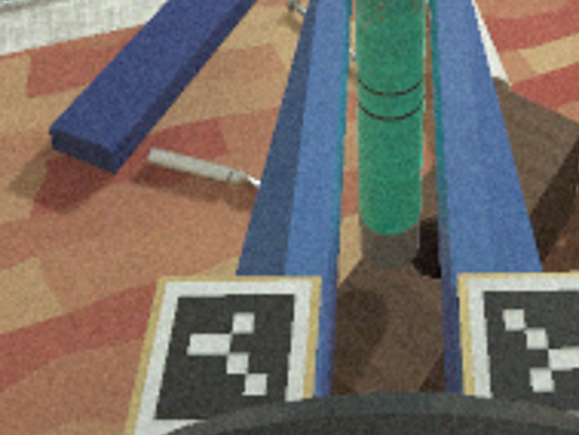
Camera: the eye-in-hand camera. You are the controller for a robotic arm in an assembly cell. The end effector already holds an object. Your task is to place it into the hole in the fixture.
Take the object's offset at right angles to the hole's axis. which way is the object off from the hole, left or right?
left
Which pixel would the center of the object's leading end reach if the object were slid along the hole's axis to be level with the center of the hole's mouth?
(389, 265)
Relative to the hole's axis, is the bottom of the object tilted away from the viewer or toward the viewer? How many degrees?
0.0 deg
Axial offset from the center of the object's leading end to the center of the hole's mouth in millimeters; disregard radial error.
7.2 mm
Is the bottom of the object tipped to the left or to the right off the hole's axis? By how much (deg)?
0.0 deg
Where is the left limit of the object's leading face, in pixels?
(364, 244)
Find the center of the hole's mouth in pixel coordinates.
(438, 247)
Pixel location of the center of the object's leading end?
(389, 244)
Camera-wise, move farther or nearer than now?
Farther
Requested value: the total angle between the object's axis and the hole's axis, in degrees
0.0 deg
